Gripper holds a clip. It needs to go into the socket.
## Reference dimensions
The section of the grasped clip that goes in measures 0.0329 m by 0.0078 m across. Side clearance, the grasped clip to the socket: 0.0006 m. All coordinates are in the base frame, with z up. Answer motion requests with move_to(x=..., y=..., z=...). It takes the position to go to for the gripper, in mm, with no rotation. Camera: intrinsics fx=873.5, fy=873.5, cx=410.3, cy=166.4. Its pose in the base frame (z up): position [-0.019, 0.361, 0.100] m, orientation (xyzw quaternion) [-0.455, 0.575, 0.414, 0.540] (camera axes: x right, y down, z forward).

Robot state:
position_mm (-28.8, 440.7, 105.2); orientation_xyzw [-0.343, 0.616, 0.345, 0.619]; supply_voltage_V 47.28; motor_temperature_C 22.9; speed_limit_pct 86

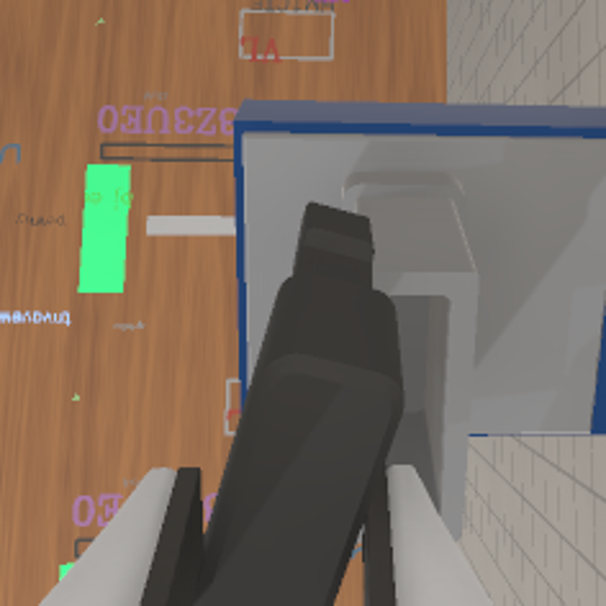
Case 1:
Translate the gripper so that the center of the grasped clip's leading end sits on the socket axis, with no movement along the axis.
move_to(x=-40.7, y=448.1, z=91.5)
